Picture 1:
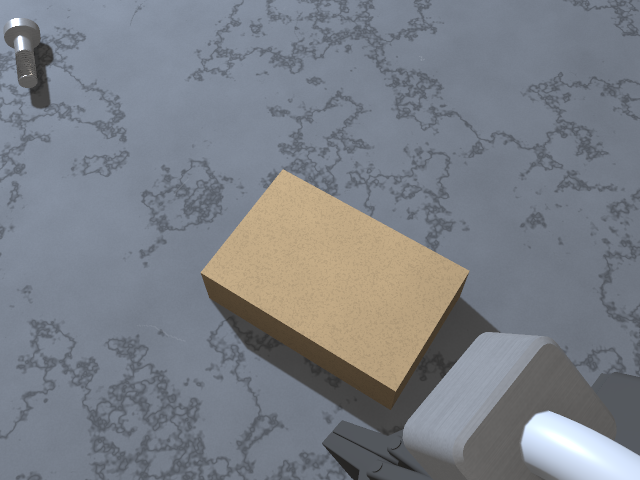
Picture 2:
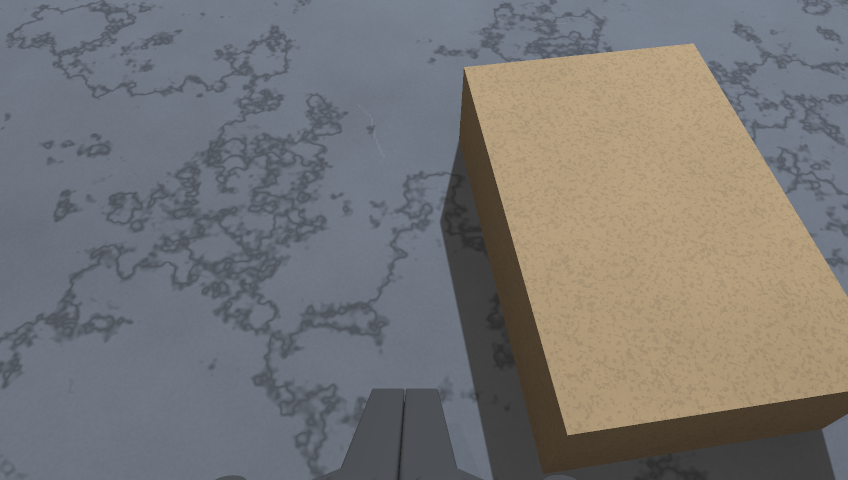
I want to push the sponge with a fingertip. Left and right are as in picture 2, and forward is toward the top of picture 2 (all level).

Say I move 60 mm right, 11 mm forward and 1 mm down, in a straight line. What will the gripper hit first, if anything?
The sponge
